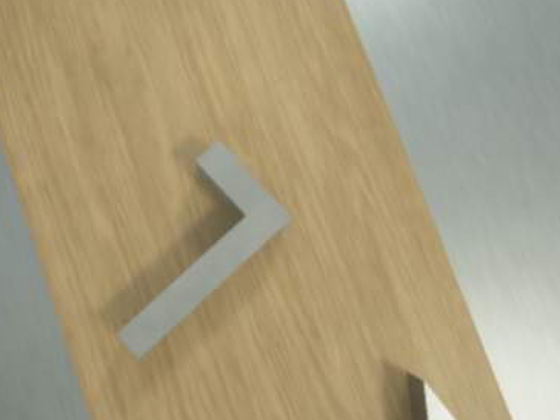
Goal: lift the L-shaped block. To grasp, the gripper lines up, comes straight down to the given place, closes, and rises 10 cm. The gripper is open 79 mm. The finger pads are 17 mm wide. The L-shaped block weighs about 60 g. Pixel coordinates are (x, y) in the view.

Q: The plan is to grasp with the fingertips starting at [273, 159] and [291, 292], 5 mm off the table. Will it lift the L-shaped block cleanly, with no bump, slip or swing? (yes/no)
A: no
